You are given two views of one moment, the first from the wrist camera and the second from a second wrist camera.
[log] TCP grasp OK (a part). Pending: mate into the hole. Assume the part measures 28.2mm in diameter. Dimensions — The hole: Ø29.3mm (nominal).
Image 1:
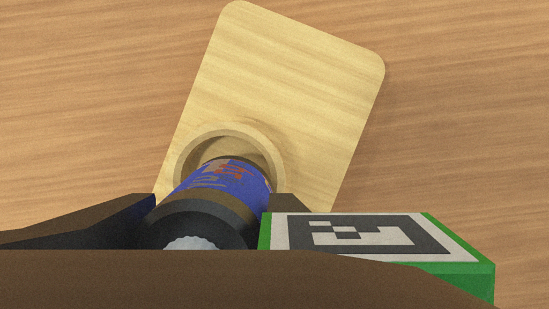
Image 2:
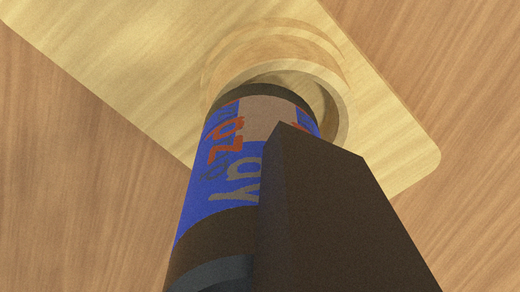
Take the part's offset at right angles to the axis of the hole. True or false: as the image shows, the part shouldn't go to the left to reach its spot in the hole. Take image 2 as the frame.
True

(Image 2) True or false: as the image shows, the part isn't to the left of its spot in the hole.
False

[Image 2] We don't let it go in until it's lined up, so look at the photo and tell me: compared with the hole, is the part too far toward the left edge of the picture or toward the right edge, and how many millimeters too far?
Toward the left edge, 5.4 mm

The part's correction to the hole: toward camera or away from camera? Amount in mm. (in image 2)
Away from camera, 1.2 mm.

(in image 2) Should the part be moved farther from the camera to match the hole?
Yes

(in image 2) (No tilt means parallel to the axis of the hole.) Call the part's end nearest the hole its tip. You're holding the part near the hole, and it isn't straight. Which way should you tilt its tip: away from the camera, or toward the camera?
toward

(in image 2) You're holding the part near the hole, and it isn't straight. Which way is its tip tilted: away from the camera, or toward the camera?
away

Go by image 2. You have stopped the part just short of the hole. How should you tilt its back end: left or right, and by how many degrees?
Right, 3°

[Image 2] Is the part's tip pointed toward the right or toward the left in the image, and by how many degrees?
Toward the right, 3°

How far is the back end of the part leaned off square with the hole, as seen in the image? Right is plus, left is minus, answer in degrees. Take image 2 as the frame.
-3°
